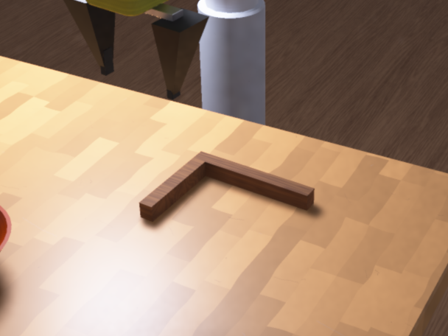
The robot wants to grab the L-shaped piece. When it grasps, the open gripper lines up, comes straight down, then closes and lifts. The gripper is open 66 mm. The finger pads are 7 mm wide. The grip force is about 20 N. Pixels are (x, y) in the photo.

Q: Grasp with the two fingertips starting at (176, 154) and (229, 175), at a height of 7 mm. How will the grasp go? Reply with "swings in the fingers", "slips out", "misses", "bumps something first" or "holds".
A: bumps something first
